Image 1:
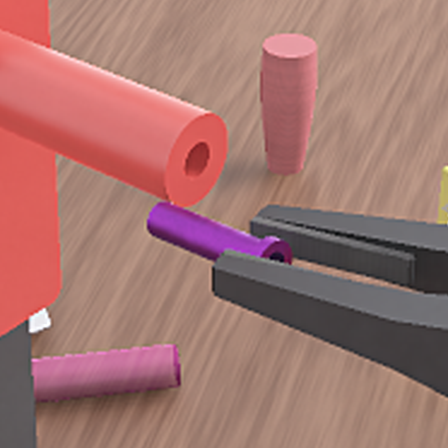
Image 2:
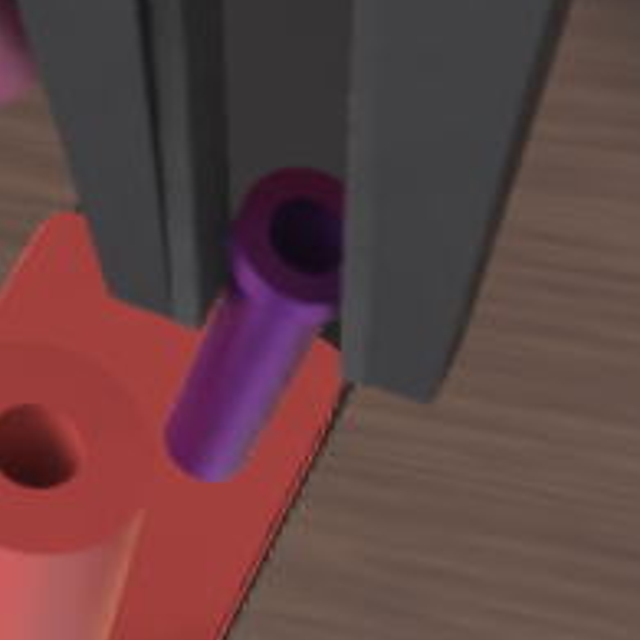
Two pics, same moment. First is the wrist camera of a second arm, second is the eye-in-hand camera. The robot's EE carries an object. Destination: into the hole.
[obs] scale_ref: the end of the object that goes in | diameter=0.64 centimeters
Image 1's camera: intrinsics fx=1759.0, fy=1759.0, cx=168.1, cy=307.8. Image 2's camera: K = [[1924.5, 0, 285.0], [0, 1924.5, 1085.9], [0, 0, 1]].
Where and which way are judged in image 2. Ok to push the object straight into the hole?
No. Swing the object's rear end 4° left and 7° away from the camera, pivoting on its leading end. Move the object 11.5 mm left and 4.2 mm towards the camera. Then guide it straight in.
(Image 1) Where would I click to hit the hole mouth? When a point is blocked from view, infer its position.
[197, 160]
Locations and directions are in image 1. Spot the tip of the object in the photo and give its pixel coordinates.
[160, 219]
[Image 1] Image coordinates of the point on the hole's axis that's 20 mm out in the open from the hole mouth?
[291, 199]
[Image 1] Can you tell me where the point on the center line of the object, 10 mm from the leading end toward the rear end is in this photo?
[202, 236]
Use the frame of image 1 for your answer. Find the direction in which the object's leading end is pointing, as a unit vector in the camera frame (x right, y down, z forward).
[-0.70, -0.32, 0.64]
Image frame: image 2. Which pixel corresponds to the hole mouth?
[35, 446]
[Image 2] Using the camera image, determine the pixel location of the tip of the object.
[208, 439]
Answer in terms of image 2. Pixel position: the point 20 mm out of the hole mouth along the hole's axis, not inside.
[68, 254]
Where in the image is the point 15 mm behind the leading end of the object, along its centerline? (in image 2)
[261, 331]
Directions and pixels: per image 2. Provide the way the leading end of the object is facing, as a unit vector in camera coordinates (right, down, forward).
[-0.26, 0.13, 0.96]
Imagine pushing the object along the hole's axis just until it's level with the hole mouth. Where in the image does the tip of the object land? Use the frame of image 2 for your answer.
[206, 444]
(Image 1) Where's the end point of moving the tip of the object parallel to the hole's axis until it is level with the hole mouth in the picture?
[157, 218]
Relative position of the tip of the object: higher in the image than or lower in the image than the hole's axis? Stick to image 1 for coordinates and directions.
Lower
